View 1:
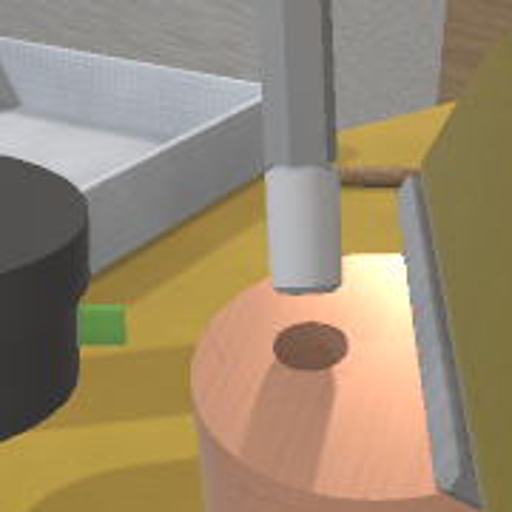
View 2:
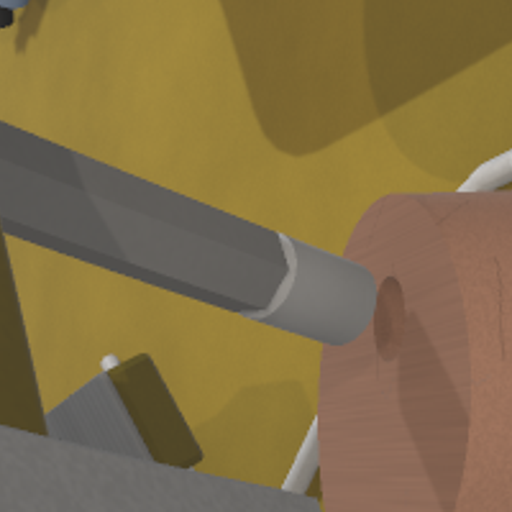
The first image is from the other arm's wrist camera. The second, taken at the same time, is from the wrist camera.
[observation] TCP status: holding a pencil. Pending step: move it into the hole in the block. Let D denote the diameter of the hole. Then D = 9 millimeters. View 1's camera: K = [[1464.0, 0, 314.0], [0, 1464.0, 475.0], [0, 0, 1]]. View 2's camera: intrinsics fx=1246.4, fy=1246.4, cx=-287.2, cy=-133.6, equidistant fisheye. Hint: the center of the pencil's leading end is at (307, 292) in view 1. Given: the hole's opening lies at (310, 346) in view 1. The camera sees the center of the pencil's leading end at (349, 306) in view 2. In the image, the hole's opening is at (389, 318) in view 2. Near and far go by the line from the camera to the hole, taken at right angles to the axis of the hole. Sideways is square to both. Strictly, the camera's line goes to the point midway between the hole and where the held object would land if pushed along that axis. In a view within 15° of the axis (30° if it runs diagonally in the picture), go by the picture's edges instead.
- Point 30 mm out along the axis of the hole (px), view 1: (303, 124)
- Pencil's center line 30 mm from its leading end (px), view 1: (295, 25)
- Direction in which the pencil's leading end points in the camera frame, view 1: [0.04, 0.98, 0.21]
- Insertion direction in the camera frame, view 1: [0.03, 0.70, 0.71]
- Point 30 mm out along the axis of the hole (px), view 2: (111, 322)
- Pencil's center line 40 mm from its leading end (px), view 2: (53, 197)
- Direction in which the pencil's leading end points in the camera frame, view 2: [0.88, 0.41, 0.24]
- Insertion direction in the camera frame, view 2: [0.99, 0.03, -0.17]
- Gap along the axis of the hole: 6 mm
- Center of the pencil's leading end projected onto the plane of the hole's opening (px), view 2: (399, 304)
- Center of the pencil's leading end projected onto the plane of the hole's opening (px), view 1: (308, 329)
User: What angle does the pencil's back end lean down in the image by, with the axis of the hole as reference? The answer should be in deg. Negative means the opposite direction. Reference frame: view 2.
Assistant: -13
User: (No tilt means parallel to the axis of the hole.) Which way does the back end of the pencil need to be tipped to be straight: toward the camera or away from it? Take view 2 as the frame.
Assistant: The back end needs to be tipped away from the camera.
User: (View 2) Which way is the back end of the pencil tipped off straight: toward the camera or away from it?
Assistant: The back end is tipped toward the camera.
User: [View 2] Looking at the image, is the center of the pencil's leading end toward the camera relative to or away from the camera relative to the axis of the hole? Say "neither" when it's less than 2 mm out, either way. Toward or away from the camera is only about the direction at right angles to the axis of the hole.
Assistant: Toward
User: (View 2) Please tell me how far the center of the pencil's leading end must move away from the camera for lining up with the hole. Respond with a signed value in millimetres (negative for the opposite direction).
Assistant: 3
